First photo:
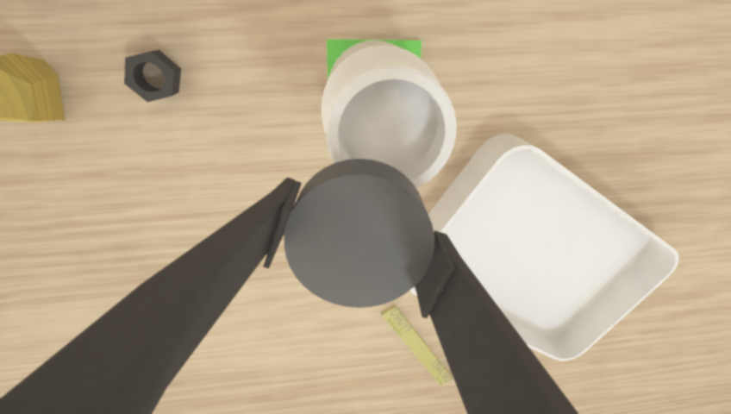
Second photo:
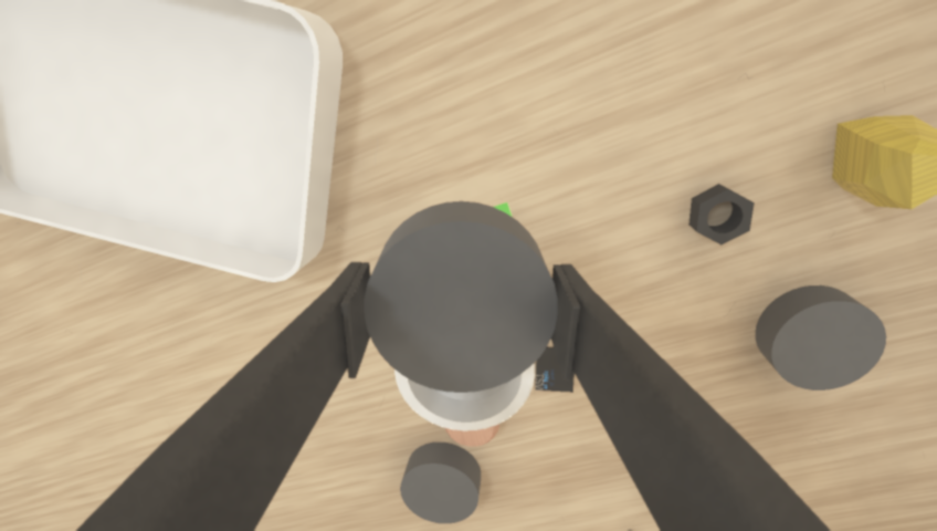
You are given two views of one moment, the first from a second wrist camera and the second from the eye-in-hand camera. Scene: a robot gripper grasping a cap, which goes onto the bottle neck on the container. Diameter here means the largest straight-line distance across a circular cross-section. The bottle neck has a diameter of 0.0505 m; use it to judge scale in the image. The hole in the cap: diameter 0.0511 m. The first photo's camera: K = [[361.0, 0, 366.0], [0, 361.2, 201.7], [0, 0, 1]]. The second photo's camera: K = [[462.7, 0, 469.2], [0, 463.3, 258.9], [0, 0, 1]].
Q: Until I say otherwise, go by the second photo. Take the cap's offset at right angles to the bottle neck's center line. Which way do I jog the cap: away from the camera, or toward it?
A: away
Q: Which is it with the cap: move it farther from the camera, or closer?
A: Move it farther from the camera, 37.2 mm.
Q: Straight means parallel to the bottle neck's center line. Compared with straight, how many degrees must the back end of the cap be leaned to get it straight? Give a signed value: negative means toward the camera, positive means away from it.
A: -2°
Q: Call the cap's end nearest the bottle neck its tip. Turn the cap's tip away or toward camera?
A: away
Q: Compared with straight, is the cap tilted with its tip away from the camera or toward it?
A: It's tilted with its tip toward the camera.
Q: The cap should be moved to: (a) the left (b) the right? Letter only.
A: b
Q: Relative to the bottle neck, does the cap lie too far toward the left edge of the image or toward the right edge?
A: It lies too far toward the left edge.
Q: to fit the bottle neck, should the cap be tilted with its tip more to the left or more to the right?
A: right
